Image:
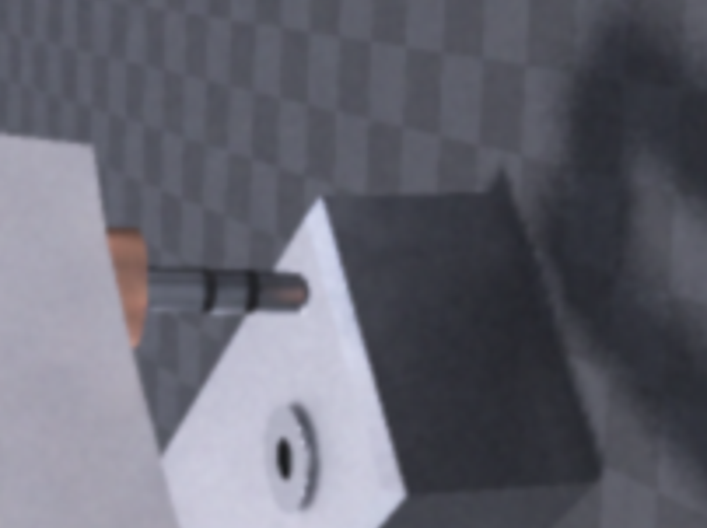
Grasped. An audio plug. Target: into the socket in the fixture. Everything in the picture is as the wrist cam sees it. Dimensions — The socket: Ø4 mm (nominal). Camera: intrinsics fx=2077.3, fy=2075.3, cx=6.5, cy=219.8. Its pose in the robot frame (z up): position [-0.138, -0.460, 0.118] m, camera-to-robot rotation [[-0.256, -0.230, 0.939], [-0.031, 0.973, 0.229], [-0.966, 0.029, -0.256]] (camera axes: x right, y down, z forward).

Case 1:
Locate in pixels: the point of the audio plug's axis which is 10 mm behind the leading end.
(183, 289)
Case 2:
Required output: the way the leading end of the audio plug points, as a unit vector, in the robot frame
[-0.12, 0.04, -0.99]
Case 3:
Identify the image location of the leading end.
(304, 293)
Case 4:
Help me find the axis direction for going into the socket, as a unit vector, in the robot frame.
[0.00, 0.00, -1.00]
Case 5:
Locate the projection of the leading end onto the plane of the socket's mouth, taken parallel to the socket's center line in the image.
(376, 290)
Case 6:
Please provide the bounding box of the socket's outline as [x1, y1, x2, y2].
[276, 437, 293, 480]
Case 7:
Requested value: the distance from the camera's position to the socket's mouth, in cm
19.1 cm
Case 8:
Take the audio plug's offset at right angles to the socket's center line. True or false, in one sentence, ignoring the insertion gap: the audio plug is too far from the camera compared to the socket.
False, it is not too far from the camera.
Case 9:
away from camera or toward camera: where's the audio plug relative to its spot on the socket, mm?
toward camera, 21.9 mm
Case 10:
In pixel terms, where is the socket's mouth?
(284, 458)
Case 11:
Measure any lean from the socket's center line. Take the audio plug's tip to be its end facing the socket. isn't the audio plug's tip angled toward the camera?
yes
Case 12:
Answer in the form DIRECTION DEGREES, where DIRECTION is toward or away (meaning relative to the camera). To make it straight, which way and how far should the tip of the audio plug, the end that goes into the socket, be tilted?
away 5.8
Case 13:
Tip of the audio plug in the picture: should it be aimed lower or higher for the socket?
higher
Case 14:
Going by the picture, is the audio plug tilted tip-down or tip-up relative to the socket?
tip-down
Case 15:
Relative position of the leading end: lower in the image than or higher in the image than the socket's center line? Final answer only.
Higher
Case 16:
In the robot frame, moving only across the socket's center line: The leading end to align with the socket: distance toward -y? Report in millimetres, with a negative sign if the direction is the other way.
-20.2
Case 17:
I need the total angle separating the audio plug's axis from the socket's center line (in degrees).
7.4
